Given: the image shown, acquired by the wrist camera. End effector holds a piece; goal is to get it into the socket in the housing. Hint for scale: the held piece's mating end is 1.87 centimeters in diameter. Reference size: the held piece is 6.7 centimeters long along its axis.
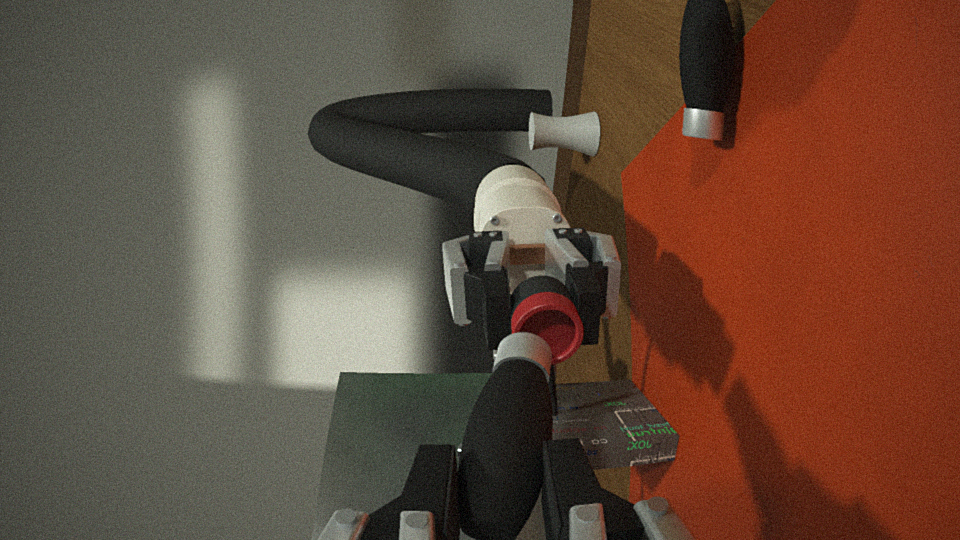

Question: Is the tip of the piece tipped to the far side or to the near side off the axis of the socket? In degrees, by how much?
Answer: near side, 9 degrees
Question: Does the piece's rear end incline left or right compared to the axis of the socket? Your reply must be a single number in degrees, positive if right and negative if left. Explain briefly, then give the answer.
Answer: Tip at [525, 351]
50 mm back along its center line: [500, 475]
If it were straight, that would be at [540, 454]
The difference has a component of 44.6 px left
At about 3.82 px/mm, that's 44.6 / 3.82 = 11.7 mm
Its rear end leans asin(11.7 / 50) = 14° that way, so its tip points right
Answer: -14
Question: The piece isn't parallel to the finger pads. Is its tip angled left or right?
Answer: right
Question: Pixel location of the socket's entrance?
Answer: [548, 336]
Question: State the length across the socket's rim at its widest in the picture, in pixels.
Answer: 57 px
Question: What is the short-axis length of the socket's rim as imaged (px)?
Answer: 49 px
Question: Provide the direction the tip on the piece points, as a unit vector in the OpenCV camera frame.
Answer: [0.20, -0.55, 0.81]
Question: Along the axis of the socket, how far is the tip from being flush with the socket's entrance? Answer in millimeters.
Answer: 8.1 mm
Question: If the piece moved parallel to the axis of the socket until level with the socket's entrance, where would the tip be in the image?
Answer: [523, 339]
